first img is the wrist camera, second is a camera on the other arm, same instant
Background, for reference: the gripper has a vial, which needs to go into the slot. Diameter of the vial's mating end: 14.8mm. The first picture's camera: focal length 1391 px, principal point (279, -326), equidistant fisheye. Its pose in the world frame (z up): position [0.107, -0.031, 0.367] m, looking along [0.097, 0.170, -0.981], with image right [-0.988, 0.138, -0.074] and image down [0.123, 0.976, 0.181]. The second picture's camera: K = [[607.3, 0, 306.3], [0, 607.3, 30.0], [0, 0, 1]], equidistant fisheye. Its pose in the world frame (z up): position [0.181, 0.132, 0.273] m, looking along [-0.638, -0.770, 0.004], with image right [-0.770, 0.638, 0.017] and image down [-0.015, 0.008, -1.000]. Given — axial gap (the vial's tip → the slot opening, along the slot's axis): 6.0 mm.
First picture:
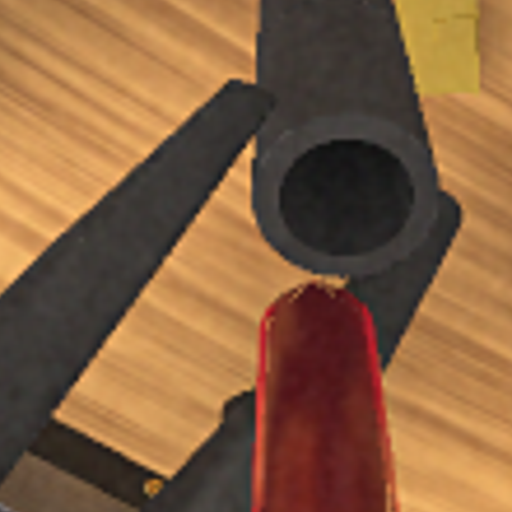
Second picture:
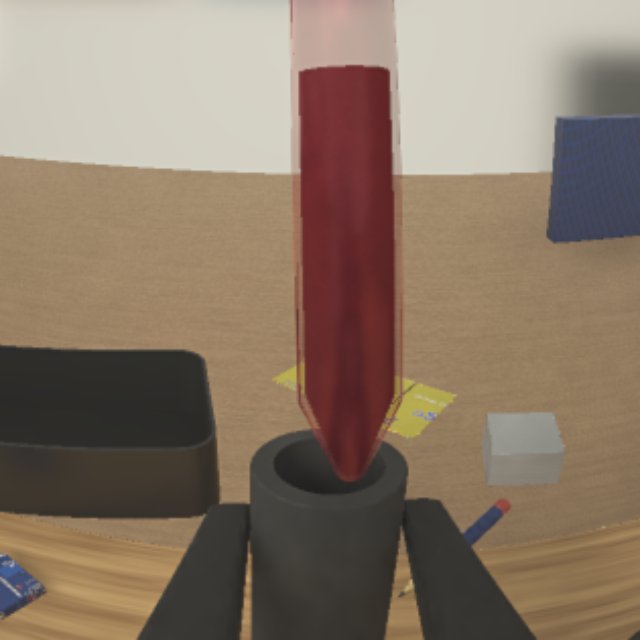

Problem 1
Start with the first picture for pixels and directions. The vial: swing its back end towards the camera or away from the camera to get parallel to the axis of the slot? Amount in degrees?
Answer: Away, 5°
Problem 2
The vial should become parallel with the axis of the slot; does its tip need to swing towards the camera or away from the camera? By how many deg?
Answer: Towards, 5°
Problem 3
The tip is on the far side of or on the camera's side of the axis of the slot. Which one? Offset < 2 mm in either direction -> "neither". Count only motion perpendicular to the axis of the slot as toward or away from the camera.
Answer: Far side
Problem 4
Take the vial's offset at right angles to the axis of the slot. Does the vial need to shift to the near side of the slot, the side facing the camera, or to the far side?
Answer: near
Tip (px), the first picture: (314, 292)
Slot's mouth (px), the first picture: (346, 198)
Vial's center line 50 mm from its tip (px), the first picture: (324, 488)
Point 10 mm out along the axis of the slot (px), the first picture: (350, 232)
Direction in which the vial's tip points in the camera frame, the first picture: [0.00, 0.00, 1.00]
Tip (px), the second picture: (350, 475)
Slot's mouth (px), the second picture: (329, 464)
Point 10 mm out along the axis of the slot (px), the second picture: (332, 415)
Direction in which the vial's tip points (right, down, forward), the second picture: [0.02, 0.98, -0.20]
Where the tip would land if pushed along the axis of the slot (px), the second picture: (348, 505)
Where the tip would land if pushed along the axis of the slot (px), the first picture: (313, 270)
